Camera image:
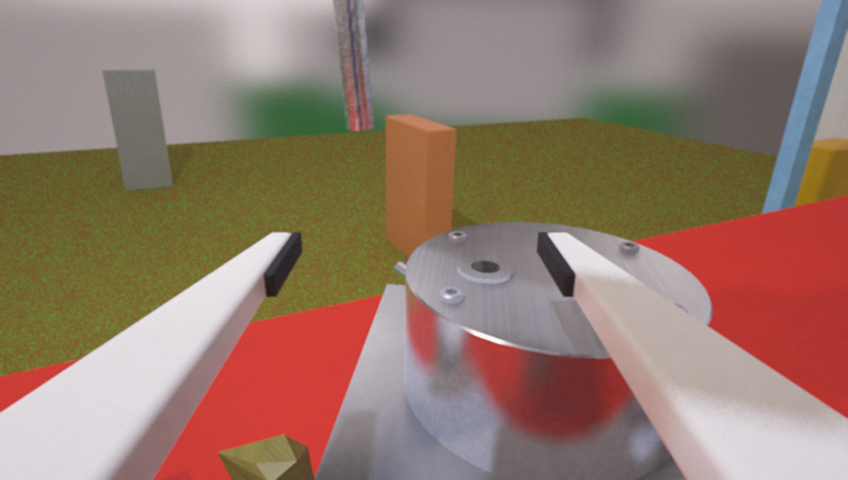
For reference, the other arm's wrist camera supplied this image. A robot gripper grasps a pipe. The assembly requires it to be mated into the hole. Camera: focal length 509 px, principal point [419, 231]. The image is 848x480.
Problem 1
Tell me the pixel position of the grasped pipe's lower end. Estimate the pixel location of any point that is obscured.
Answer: [360, 127]
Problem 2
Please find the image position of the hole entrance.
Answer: [485, 266]
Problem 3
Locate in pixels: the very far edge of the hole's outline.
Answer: [484, 260]
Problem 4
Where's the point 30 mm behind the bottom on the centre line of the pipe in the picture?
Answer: [349, 19]
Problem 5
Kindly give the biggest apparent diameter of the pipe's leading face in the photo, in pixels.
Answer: 27 px
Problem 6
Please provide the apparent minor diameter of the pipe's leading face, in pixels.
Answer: 6 px
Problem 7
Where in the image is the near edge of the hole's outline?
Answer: [487, 273]
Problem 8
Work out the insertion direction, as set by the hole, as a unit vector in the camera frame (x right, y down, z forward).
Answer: [-0.02, 0.93, 0.36]
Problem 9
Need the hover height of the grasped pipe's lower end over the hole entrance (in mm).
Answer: 36 mm
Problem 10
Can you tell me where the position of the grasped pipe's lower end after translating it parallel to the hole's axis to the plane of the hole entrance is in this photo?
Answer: [362, 238]
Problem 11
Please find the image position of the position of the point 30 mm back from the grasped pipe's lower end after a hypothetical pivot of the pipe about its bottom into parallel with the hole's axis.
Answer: [358, 19]
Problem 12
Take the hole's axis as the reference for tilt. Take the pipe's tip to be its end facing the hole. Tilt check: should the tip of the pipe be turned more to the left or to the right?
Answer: left
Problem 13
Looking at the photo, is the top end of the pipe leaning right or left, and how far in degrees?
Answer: Left, 4°
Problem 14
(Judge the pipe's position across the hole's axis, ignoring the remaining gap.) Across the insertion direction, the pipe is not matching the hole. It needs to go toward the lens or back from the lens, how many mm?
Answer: Toward the lens, 19 mm.
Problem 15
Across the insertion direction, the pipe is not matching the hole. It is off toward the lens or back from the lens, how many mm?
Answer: Back from the lens, 19 mm.
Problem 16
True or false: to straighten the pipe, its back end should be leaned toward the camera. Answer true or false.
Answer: false
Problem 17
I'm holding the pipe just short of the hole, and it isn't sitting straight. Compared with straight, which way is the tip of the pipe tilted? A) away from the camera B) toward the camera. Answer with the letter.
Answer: A
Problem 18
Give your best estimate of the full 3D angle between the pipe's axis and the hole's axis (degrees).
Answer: 5 degrees
